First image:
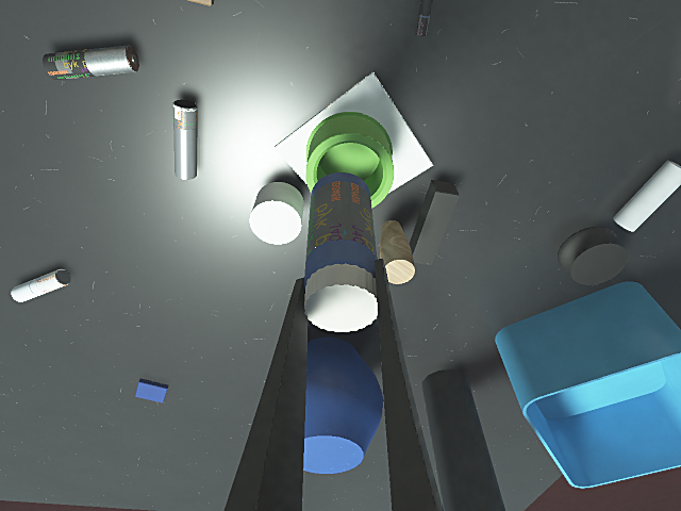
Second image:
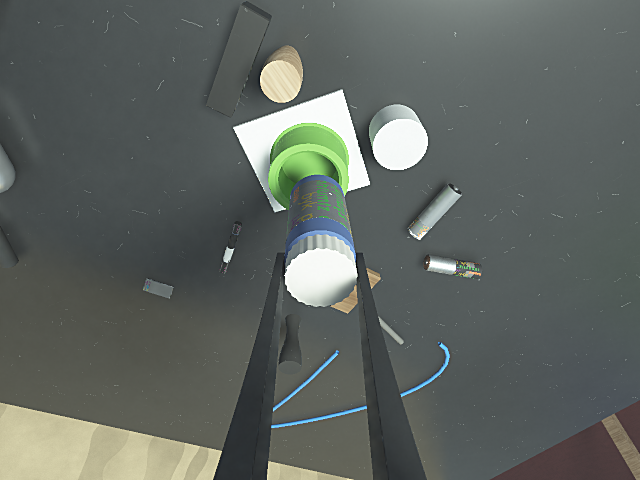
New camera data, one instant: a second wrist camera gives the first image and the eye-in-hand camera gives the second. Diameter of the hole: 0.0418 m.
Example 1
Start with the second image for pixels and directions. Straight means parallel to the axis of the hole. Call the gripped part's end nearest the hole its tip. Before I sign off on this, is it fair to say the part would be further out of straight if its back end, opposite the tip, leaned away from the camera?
No
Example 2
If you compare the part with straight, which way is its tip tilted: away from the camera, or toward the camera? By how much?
Away from the camera, 6 degrees
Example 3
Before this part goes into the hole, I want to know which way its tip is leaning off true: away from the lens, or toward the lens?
Away from the lens
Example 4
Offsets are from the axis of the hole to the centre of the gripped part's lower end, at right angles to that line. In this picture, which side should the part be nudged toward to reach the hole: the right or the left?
It should be nudged toward the left.
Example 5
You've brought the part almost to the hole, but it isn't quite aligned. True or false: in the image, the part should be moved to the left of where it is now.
True
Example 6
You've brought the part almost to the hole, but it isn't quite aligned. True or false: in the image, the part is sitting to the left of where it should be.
False
